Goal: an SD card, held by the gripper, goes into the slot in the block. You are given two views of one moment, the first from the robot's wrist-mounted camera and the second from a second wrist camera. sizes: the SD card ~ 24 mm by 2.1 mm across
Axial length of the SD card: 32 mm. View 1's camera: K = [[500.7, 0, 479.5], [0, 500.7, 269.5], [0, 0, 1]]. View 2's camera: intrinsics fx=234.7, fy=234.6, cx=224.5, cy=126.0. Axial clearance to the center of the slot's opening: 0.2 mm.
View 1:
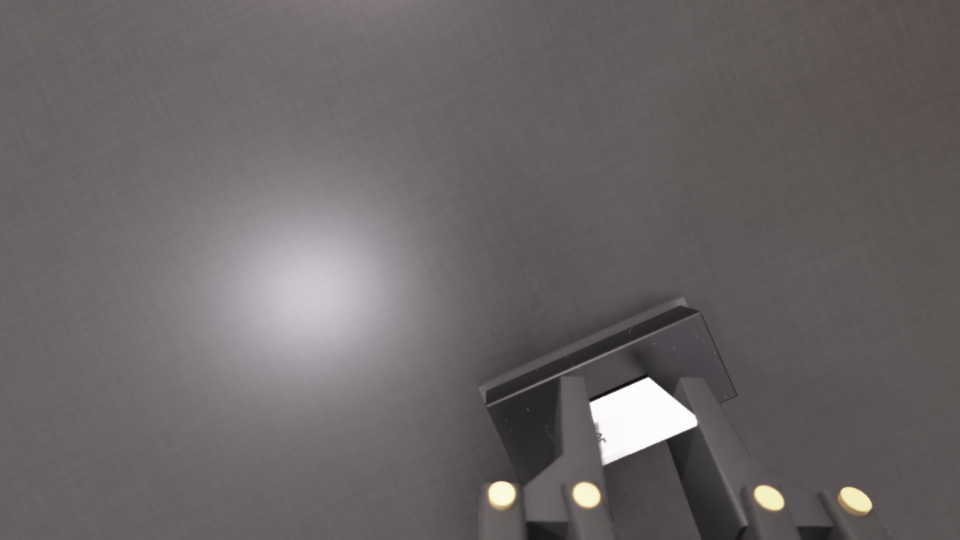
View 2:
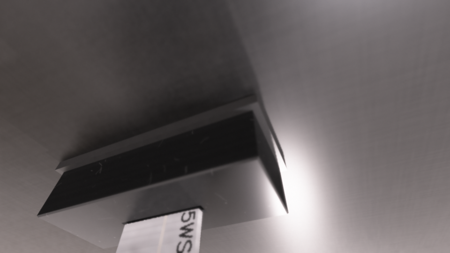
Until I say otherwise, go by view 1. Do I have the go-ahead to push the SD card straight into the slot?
Yes. It's lined up and straight, so slide it straight in.
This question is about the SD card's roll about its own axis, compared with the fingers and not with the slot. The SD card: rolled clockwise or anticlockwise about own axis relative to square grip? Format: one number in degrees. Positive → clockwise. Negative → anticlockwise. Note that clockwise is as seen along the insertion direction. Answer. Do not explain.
-25
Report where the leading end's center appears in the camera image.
(609, 398)
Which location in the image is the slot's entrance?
(609, 397)
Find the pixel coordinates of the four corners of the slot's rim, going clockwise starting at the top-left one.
(566, 410), (648, 375), (652, 383), (570, 419)
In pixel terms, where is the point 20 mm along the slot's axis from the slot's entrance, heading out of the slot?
(629, 422)
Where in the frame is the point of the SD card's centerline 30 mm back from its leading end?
(642, 439)
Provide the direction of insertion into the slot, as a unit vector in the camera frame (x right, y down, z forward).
[0.02, -0.04, 1.00]
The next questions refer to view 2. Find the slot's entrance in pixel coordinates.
(162, 217)
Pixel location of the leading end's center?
(162, 218)
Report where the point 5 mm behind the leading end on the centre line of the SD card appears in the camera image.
(158, 236)
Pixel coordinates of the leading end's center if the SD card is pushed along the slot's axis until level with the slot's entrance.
(162, 217)
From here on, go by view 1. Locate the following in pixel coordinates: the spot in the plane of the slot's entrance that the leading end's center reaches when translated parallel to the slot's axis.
(609, 398)
